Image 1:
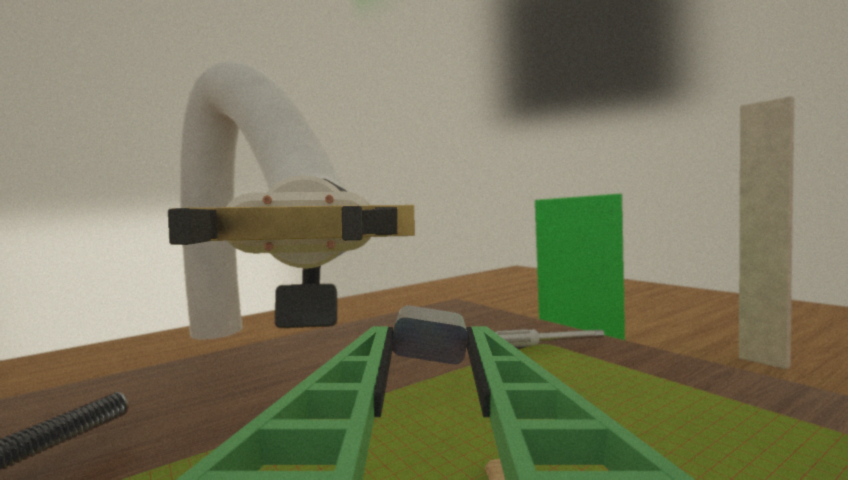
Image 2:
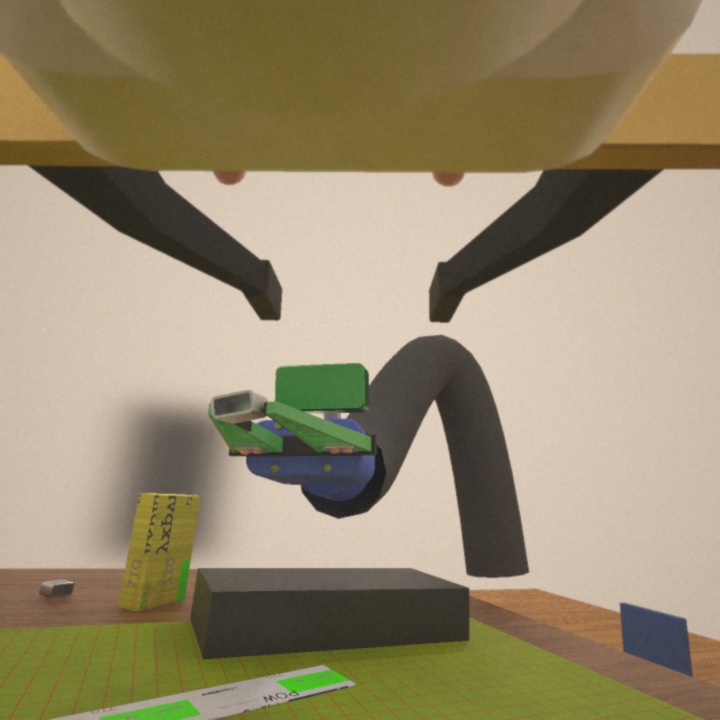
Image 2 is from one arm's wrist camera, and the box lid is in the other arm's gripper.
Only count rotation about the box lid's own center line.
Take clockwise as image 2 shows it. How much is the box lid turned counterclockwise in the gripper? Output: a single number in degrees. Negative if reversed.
8.8
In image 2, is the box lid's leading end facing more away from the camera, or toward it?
toward
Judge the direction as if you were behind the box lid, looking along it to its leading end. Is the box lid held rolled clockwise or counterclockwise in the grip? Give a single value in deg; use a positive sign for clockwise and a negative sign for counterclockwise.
8.8
